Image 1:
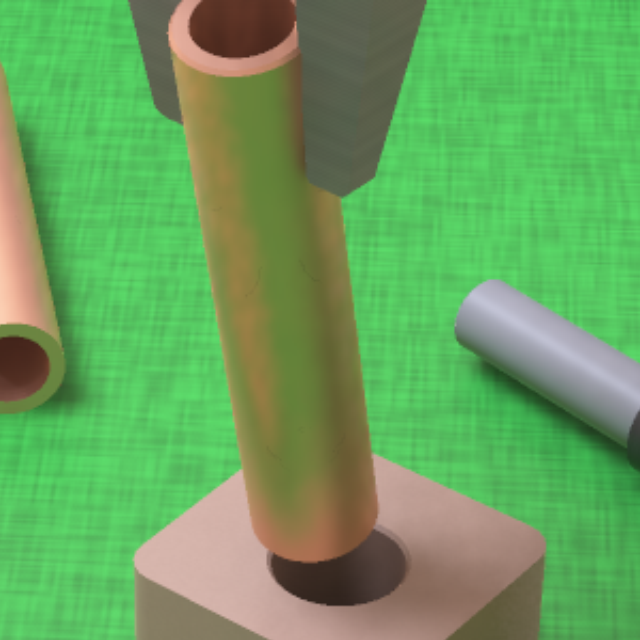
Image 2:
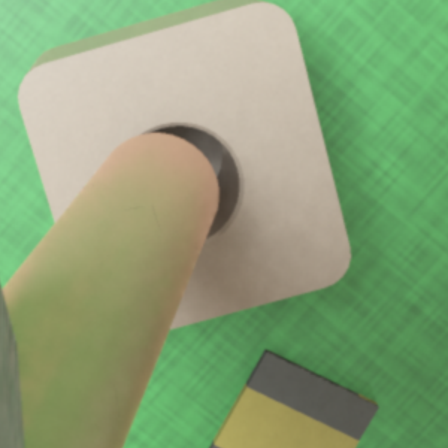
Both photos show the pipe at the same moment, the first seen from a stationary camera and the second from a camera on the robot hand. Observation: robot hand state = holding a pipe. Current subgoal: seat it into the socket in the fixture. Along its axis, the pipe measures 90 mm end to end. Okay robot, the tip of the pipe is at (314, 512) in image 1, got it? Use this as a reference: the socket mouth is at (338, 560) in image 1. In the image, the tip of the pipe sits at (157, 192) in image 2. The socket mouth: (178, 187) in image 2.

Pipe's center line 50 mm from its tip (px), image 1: (277, 258)
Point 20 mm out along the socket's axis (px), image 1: (342, 445)
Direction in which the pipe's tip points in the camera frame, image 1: [0.15, 0.58, 0.80]
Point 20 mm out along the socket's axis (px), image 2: (187, 218)
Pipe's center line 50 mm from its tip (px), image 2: (70, 342)
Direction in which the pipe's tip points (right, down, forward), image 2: [0.22, -0.30, 0.93]
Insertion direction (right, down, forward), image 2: [0.00, -0.21, 0.98]
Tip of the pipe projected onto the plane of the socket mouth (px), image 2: (155, 179)
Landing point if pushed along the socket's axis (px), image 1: (313, 564)

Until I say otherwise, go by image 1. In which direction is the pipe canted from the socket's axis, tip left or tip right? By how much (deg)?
Right, 6 degrees

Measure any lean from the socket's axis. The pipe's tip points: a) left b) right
b

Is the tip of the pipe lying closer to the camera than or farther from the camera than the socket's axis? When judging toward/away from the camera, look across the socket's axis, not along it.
Closer

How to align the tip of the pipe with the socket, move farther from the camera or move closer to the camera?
Farther

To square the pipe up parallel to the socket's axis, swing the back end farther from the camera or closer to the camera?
Farther

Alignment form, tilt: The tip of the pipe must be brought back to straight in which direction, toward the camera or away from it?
The tip must be brought back 12° toward the camera.

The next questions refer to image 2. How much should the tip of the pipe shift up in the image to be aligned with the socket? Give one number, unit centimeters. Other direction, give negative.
-0.13

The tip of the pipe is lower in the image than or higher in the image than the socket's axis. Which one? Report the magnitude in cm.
Higher, 0.13 cm

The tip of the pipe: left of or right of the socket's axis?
Left
